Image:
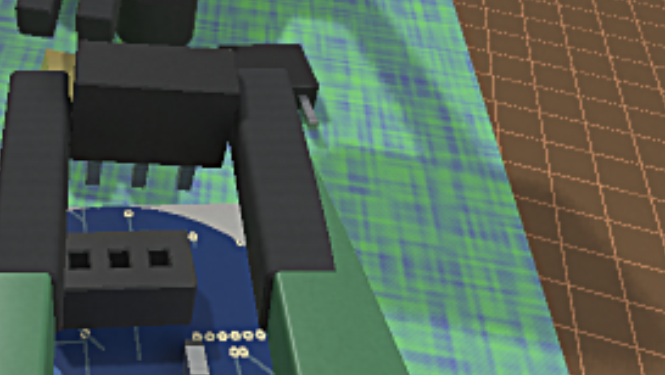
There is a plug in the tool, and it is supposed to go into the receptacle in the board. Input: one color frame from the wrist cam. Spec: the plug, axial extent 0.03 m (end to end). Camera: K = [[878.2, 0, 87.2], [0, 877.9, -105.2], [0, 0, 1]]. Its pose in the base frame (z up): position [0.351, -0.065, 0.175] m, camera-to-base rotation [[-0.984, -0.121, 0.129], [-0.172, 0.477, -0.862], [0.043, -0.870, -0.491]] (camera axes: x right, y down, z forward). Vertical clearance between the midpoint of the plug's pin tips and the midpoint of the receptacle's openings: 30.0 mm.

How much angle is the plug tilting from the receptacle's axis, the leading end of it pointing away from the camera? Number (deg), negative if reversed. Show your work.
If it were straight, the plug would be seen about 43° from end-on
It's seen about 35° from end-on
Its upper end leans 43 - 35 = 8° closer to the camera, so its leading end points farther from the camera
Answer: 8
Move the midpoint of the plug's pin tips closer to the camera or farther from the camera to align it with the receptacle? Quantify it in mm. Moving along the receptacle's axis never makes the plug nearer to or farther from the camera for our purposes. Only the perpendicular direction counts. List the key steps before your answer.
Leading end at x=137, y=181, receptacle at x=119, y=257
Gap along the axis ≈ 30.0 mm
Pushed straight in, it lands at x=126, y=293
Its miss has a component of 33.9 px closer to the camera
Scale that way ≈ 4.41 px/mm
Offset = 33.9 / 4.41 = 7.7 mm
Answer: 7.7 mm farther
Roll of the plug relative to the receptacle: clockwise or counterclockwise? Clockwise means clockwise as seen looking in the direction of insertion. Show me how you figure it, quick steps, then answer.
Across its leading end, its midline runs from x=85, y=179 to x=190, y=184
Matched to the receptacle, that would run from x=85, y=182 to x=189, y=181
So it's rolled about 5° clockwise
Answer: clockwise
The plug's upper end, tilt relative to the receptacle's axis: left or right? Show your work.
Leading end at x=137, y=181
30 mm back along its center line: x=156, y=66
If it were straight, that would be at x=151, y=47
The difference has a component of 7.0 px right
At about 6.42 px/mm, that's 7.0 / 6.42 = 1.1 mm
Its upper end leans asin(1.1 / 30) = 2° that way, so its leading end points left
Answer: right
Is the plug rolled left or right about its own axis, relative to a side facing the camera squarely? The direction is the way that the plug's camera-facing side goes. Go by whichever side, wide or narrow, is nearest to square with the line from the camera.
right
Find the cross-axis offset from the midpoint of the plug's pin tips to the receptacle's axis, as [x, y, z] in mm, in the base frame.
[2.5, -7.6, 0.0]
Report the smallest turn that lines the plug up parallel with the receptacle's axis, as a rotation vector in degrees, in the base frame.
[8, 3, 0]
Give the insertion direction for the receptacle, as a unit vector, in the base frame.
[0.00, 0.00, -1.00]
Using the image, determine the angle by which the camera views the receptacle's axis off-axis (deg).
38
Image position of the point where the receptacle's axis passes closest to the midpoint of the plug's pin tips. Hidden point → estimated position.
x=129, y=148
